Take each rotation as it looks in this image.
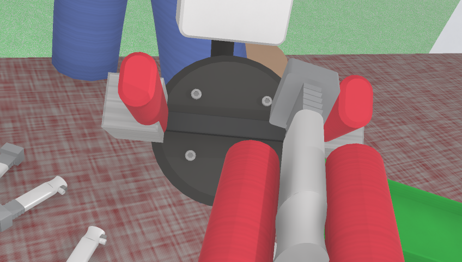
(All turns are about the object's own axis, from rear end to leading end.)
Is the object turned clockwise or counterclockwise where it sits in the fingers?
Clockwise
